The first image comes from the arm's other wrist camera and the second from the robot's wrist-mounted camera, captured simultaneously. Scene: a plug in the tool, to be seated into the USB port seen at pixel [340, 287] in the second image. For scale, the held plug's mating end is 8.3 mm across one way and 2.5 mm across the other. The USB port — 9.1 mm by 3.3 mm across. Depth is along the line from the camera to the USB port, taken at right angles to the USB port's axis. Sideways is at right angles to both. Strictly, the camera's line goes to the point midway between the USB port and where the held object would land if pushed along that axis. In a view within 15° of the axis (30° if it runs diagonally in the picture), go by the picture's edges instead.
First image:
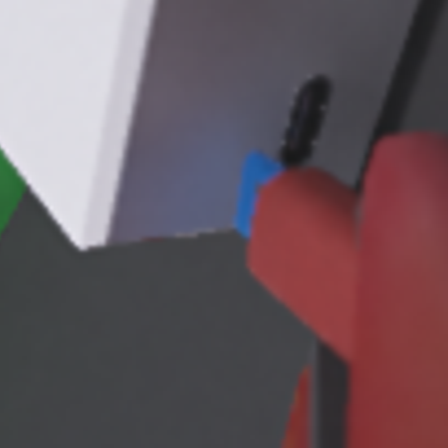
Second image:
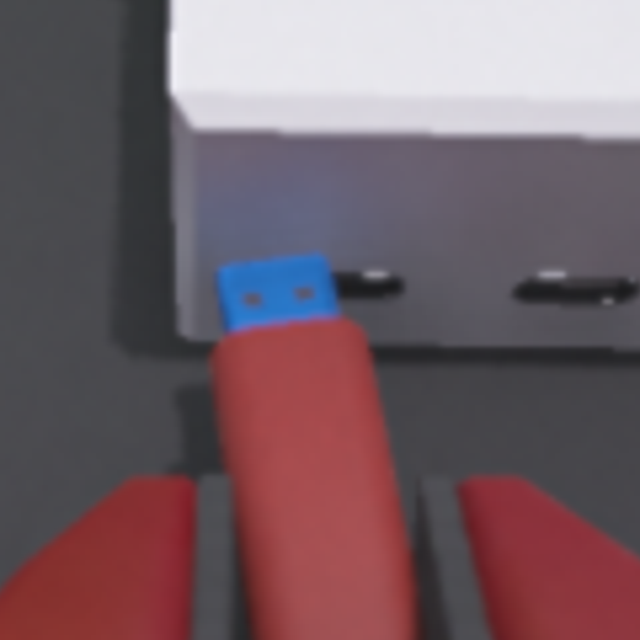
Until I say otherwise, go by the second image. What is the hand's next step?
Swing the plug's tail end 8 degrees left and 3 degrees away from the camera, pivoting on its tip. Move the plug 5 mm right and 7 mm away from the camera. Then slide it straight in.
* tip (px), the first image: [249, 190]
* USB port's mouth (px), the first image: [305, 123]
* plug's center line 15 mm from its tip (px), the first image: [339, 263]
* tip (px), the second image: [271, 266]
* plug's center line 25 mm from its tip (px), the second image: [328, 591]
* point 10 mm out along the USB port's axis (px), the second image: [343, 406]
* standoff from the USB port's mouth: 2 mm
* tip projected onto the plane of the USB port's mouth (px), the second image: [271, 242]
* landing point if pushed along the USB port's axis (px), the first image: [238, 179]
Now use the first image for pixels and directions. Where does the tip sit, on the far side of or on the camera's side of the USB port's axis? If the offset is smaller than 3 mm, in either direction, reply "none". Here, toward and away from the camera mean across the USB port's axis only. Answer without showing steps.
none
